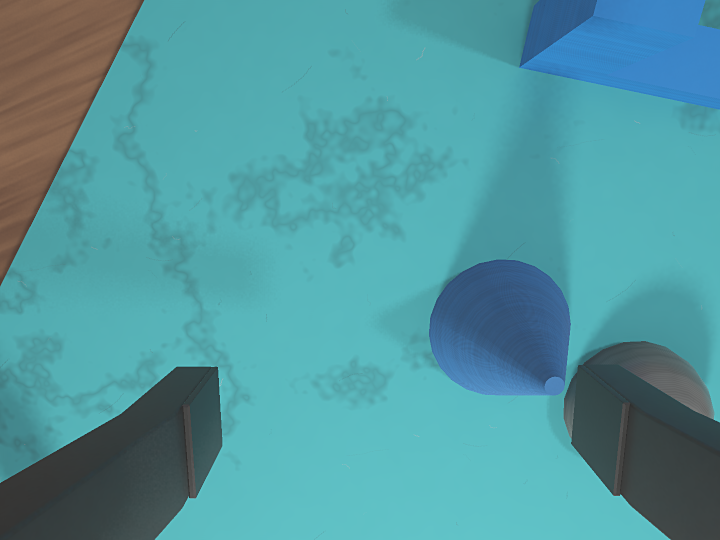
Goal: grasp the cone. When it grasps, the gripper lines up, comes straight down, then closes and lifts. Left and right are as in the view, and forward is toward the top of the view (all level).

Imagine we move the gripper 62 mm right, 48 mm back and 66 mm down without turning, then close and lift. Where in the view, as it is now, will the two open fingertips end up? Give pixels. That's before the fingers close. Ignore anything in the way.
(426, 441) and (643, 440)

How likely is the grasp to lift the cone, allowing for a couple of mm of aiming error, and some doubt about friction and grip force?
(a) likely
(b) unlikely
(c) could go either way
b
